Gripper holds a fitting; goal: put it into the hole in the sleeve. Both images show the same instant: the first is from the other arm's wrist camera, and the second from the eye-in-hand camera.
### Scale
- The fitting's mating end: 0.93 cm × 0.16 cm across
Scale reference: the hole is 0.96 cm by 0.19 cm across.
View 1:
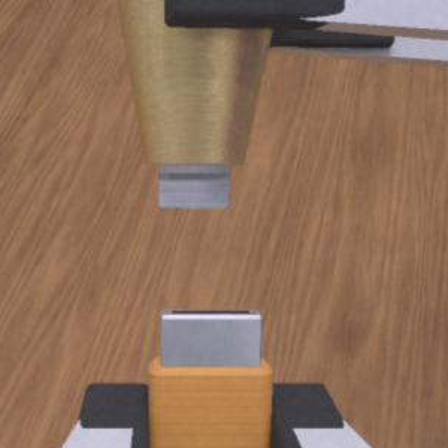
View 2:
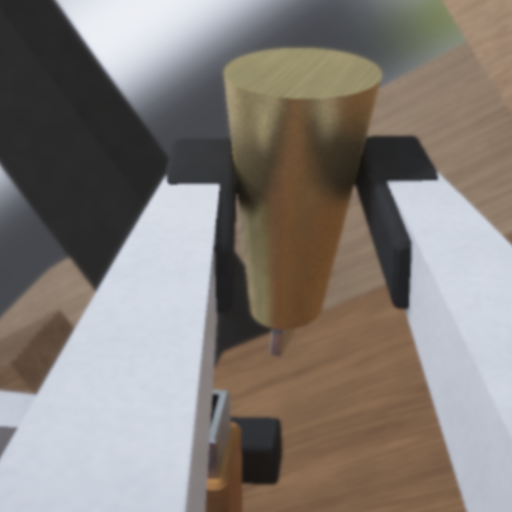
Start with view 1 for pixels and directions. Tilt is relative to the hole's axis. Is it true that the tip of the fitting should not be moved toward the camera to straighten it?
Yes
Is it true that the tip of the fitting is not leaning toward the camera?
No
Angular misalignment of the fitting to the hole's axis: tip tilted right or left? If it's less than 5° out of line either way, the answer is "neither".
neither
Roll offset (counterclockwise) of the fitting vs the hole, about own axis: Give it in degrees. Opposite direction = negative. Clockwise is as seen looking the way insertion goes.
-10.6
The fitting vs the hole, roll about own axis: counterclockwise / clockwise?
Clockwise
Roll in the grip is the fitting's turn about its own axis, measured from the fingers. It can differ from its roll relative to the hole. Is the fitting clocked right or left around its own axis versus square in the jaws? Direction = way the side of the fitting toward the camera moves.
Left
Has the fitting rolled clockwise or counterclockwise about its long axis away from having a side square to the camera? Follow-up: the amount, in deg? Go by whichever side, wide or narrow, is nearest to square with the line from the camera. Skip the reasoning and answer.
Clockwise, 8.7°
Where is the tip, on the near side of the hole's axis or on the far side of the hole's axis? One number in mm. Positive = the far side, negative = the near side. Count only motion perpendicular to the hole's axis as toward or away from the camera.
11
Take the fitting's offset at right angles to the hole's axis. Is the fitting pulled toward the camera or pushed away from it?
pushed
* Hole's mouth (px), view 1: [210, 311]
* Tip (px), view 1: [193, 208]
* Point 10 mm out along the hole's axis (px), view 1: [211, 229]
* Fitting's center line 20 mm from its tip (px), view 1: [196, 45]
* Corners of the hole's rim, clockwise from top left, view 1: [171, 310], [249, 310], [250, 313], [171, 313]
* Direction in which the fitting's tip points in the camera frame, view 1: [-0.01, 0.98, 0.22]
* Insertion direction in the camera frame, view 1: [0.00, 0.96, 0.28]
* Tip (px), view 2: [284, 339]
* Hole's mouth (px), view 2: [208, 413]
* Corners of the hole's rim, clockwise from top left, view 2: [207, 393], [220, 394], [208, 434], [195, 433]
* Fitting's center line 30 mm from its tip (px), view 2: [299, 138]
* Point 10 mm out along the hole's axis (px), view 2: [205, 352]
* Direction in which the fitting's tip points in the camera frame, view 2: [-0.05, 0.94, 0.35]
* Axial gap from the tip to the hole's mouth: 12 mm
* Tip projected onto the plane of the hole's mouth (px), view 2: [284, 410]
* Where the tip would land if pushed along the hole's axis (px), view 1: [192, 297]
